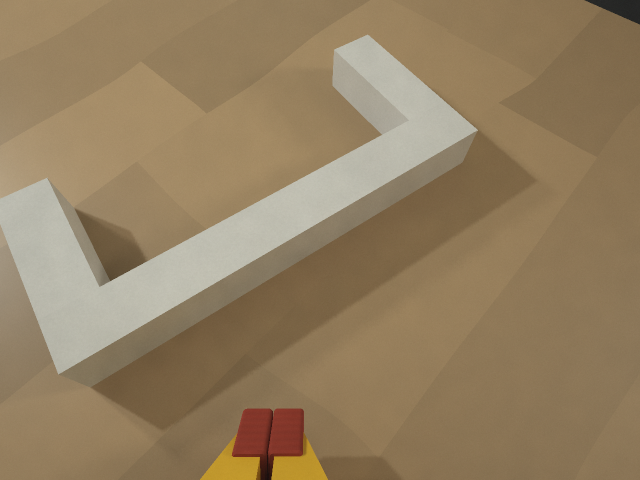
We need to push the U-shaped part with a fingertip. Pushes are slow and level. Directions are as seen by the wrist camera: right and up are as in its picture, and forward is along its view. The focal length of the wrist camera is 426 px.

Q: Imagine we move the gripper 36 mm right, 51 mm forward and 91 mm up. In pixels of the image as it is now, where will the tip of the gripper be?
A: (384, 135)

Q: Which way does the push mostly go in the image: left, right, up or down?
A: up

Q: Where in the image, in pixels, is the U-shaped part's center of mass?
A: (269, 201)

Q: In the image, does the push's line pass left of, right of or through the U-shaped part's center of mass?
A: Right of it

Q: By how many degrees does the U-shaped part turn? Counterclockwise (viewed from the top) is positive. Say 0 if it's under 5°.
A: 16

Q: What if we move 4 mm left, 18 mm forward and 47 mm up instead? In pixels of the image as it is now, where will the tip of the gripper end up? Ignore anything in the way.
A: (266, 255)

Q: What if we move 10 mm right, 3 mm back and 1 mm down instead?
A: (312, 446)
